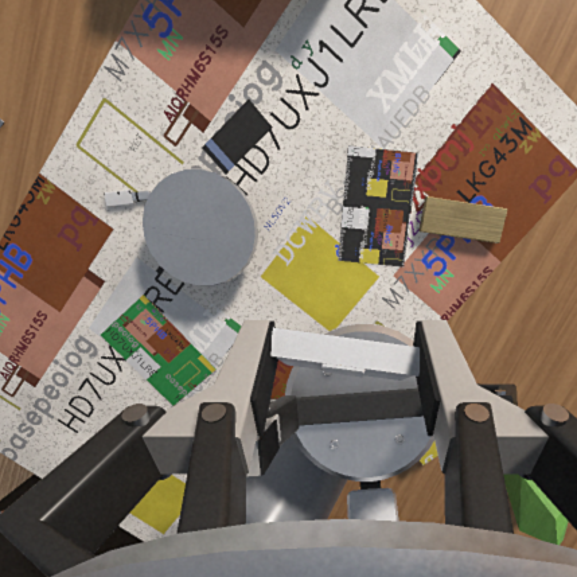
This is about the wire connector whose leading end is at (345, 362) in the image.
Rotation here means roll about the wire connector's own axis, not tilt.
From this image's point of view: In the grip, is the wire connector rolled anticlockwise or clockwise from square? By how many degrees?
8° clockwise
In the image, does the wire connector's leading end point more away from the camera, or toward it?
away
